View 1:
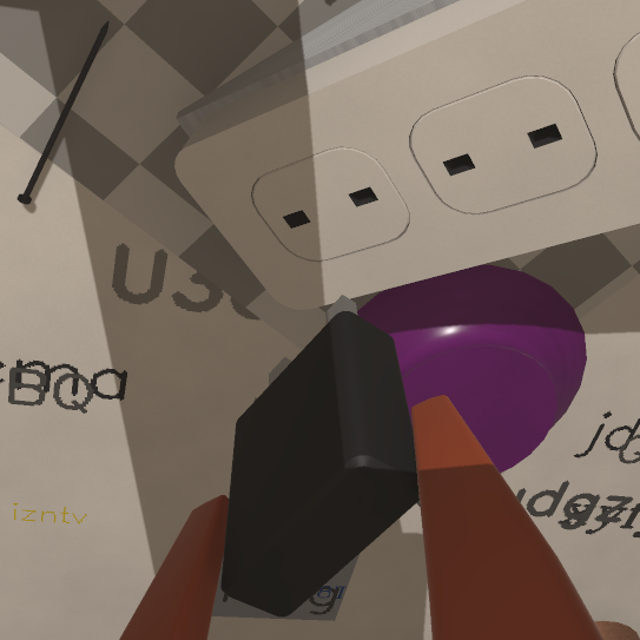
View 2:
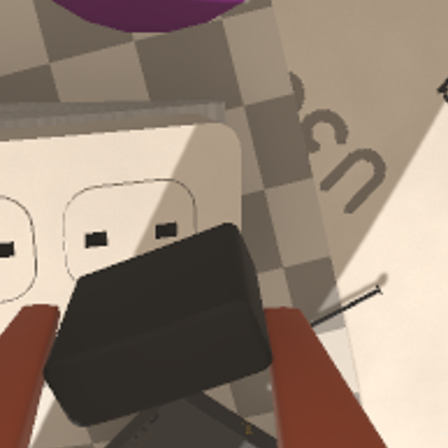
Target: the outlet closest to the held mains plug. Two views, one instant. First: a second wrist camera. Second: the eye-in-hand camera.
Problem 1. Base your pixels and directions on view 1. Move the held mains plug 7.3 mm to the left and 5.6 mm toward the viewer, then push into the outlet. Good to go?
No. Swing the held mains plug's back end 13° to the left and 16° away from the viewer, pivoting on its tip. Turn it 21° clockwise, as seen from its back end. Then make that move, and slide it straight in.
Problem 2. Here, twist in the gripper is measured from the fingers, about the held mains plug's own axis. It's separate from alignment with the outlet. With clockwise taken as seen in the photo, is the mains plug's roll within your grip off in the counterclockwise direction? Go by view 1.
Yes
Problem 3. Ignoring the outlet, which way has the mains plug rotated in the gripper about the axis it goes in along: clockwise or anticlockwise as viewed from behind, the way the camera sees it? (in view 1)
anticlockwise
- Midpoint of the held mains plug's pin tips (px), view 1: (311, 337)
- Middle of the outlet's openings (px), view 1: (329, 208)
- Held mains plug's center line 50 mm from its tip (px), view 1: (319, 517)
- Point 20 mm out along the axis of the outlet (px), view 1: (309, 256)
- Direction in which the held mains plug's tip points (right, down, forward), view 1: [-0.08, -0.46, 0.88]
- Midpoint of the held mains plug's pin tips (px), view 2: (168, 251)
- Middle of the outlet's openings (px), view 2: (131, 235)
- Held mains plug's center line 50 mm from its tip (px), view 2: (157, 355)
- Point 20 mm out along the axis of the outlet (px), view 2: (150, 258)
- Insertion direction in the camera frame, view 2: [-0.35, -0.11, 0.93]
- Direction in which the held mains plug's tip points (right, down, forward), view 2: [0.00, -0.14, 0.99]
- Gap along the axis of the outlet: 39.4 mm
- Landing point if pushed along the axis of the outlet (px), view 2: (127, 206)
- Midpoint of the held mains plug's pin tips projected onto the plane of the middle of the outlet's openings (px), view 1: (348, 231)
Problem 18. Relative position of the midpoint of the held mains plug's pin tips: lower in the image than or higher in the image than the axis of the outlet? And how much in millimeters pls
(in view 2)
Higher, 9.1 mm
